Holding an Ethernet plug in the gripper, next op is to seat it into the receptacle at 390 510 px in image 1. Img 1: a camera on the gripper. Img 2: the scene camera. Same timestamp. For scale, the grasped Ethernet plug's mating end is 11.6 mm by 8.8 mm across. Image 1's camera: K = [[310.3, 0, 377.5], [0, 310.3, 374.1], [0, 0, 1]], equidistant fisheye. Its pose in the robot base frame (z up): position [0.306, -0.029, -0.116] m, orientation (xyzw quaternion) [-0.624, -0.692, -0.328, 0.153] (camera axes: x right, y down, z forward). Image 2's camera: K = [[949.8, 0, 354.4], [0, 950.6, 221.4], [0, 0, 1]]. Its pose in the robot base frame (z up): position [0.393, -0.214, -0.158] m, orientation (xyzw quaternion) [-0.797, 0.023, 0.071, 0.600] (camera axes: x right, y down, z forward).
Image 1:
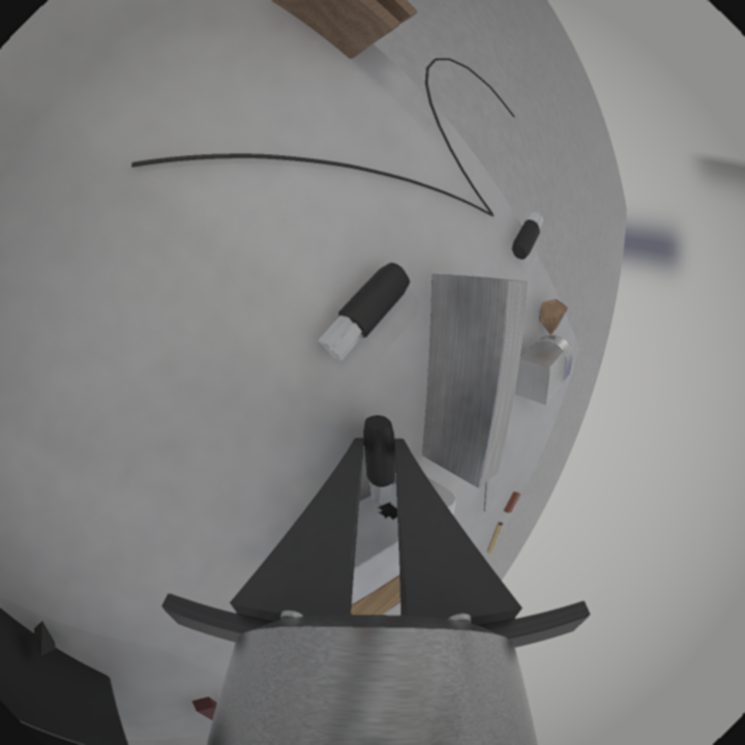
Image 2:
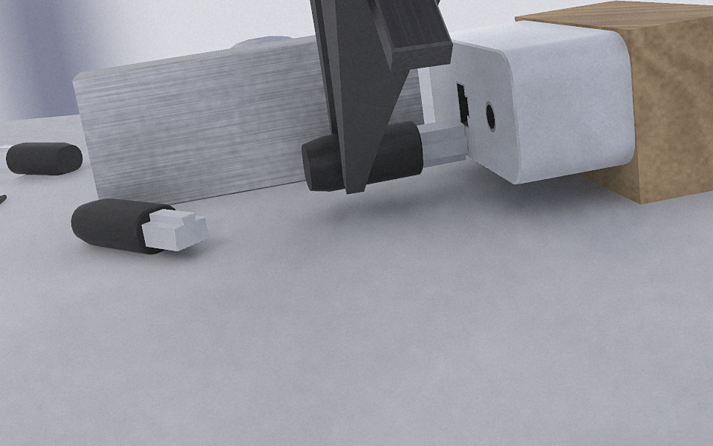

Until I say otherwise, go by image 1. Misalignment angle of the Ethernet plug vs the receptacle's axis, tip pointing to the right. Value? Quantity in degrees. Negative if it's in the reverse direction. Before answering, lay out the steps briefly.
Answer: Tip at (381, 497)
30 mm back along its center line: (379, 455)
If it were straight, that would be at (381, 454)
The difference has a component of 2.0 px to the left
At about 1.95 px/mm, that's 2.0 / 1.95 = 1.0 mm
Its back end leans asin(1.0 / 30) = 2° that way, so its tip points to the right
Final answer: 2
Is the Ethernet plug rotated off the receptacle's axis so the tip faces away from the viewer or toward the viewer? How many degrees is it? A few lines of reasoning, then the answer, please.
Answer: Tip at (381, 497)
30 mm back along its center line: (379, 455)
If it were straight, that would be at (381, 454)
The difference has a component of 1.1 px toward the viewer
At about 1.1 px/mm, that's 1.1 / 1.1 = 1.0 mm
Its back end leans asin(1.0 / 30) = 2° that way, so its tip points away from the viewer
Final answer: away, 2°
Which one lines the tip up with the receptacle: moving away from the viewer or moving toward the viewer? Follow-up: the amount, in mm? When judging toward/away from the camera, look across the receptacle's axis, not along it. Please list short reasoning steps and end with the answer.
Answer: Image 1: tip at (381, 497), receptacle at (390, 510)
Image 2: tip at (462, 138), receptacle at (462, 104)
Let g be the gap along the axis, d the offset away from image 1's camera, and s the offset to the right in image 1
s ≈ -5.1 mm
In image 1 it looks 7.7 mm out along the axis: 0.71 g + 0.71 d + 0.01 s = 7.7
In image 2 it looks 1.8 mm out along the axis: 0.96 g + 0.2 d + 0.17 s = 1.8
Solving: g = 0.6 mm, d = 10.3 mm
Final answer: toward, 10.3 mm
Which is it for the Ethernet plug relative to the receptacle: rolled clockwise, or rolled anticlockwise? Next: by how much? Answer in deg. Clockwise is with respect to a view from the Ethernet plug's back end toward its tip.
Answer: clockwise, 11°
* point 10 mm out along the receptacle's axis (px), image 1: (391, 497)
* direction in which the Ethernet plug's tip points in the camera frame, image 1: [0.04, 0.93, 0.37]
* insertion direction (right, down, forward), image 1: [0.01, 0.94, 0.34]
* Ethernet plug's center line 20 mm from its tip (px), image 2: (401, 150)
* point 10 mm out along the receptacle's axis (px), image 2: (431, 109)
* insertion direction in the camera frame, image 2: [0.97, -0.18, 0.14]
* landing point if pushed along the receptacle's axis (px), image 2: (463, 138)
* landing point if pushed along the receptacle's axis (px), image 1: (381, 497)
